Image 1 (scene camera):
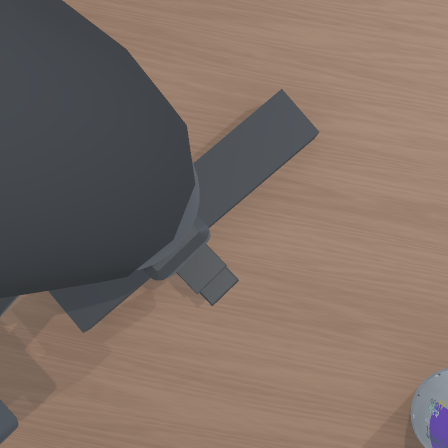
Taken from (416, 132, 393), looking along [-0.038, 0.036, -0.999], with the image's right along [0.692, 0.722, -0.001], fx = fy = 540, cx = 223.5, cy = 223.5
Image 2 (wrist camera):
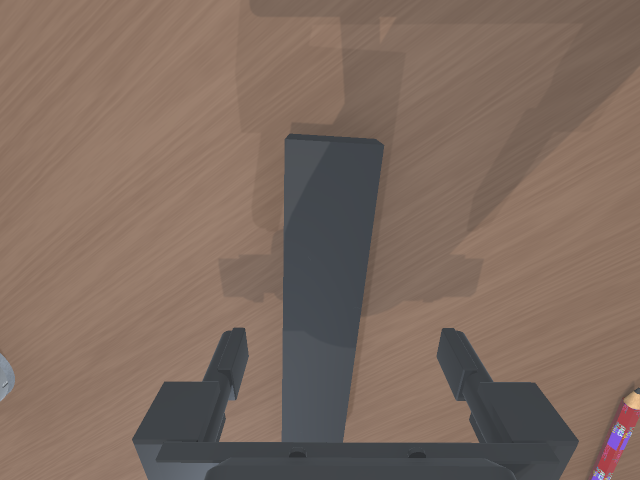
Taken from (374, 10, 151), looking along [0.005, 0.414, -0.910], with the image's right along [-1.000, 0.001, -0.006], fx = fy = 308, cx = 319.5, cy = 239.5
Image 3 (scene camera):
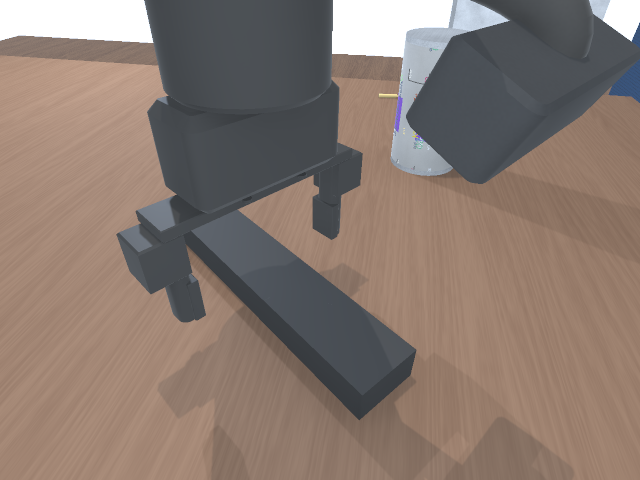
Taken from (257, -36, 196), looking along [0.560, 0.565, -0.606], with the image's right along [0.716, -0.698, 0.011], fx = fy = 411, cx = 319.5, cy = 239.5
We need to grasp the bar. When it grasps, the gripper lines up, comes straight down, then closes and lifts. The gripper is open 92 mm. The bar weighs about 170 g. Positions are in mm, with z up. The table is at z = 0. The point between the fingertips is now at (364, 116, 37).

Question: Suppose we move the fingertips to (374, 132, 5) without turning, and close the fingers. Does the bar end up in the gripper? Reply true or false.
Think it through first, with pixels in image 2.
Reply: Open fingertips: (243, 324) and (397, 324)
Their height above the table: 5 mm
Way in: clear.
The fingers overlap it by 18 mm from their tips.
Width at the pads: 40 mm
Once gripped, the pads press on it head-on.
Weight: about 170 g
Center of mass: (319, 331), 2 mm horizontally from the middle of where it's gripped
The pads can hold that.
Answer: true
